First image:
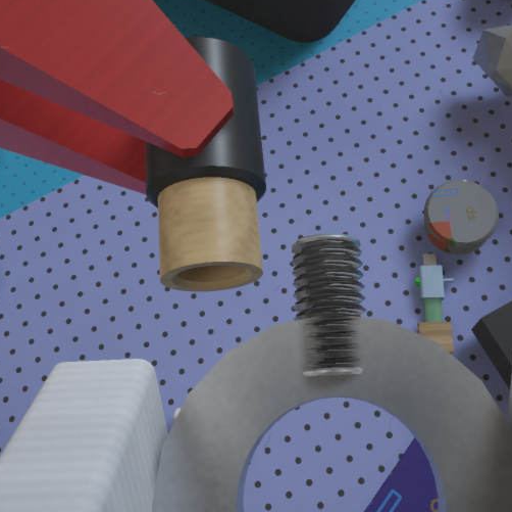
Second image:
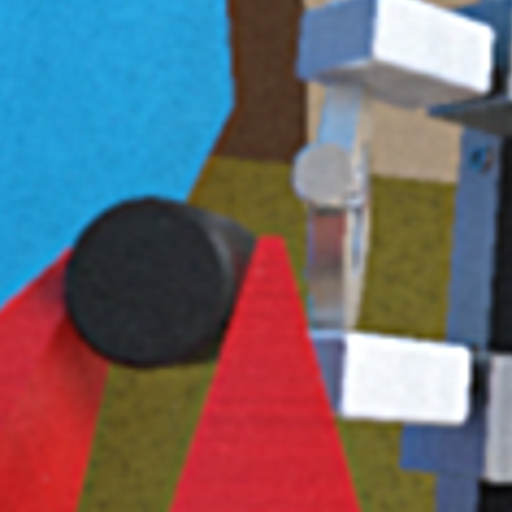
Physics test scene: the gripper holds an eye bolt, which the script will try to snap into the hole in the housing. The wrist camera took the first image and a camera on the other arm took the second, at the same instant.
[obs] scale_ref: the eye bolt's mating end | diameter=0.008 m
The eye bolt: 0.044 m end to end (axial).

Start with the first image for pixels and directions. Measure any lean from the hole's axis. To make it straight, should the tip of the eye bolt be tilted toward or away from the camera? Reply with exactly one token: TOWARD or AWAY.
AWAY

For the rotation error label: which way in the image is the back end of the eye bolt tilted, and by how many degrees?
Left, 4°

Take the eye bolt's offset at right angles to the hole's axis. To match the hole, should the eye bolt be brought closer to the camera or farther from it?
Farther

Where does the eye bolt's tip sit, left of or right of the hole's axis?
Right

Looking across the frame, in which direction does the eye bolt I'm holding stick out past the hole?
To the right.
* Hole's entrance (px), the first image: (212, 277)
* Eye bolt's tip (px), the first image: (325, 243)
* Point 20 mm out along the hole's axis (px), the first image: (222, 443)
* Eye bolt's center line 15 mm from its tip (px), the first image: (333, 382)
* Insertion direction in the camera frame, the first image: [-0.11, -0.92, 0.37]
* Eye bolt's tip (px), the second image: (324, 173)
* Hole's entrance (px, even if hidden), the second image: (227, 291)
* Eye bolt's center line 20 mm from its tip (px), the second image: (338, 201)
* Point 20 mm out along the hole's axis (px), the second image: (261, 295)
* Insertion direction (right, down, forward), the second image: [-0.05, -0.13, -0.99]
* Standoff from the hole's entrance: 0.07 cm
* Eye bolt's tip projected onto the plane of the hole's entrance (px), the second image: (323, 172)
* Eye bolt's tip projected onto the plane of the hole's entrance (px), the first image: (325, 236)
